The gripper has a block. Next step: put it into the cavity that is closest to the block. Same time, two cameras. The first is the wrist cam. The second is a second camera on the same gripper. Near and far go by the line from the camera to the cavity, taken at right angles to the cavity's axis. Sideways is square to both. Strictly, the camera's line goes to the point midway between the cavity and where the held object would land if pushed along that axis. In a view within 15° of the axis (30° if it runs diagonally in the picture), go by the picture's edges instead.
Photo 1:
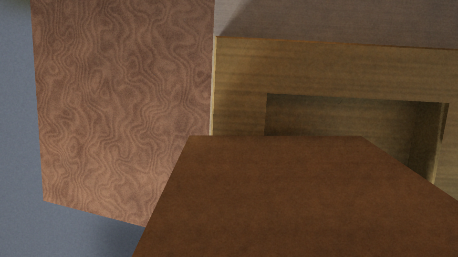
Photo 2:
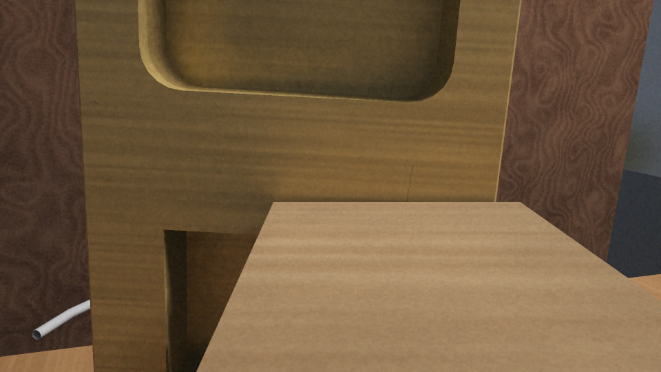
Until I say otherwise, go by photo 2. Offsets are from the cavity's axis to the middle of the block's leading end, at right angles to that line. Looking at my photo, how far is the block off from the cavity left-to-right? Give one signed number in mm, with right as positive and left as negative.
+25.1 mm

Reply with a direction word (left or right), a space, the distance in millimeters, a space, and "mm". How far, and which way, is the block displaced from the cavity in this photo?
right 25.1 mm

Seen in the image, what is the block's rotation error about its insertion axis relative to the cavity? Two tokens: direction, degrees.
anticlockwise 3.1

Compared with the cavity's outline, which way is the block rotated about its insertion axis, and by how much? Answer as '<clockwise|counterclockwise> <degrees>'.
counterclockwise 3.1

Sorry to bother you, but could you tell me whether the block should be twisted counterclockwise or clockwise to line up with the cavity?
Clockwise

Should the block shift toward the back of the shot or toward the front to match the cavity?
Toward the back
